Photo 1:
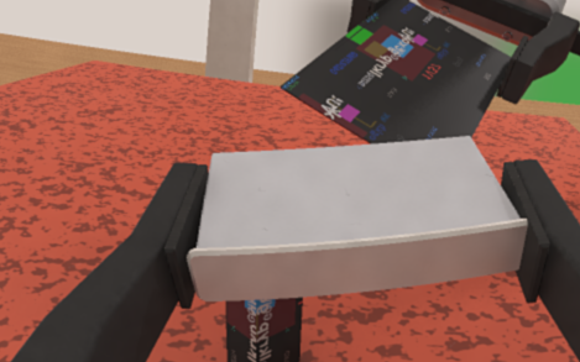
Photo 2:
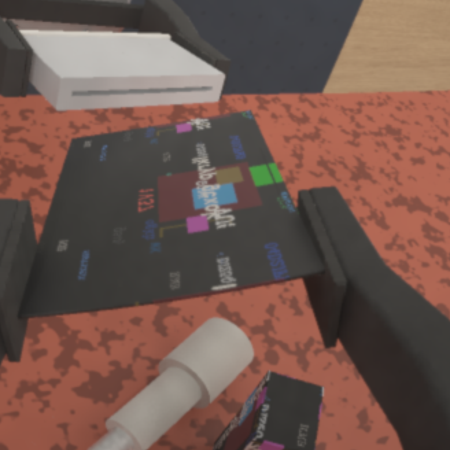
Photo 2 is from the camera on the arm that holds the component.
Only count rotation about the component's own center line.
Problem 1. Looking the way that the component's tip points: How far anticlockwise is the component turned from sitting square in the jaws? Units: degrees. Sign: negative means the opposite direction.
8

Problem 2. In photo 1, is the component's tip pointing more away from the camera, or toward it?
toward

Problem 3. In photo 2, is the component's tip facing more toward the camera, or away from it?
away
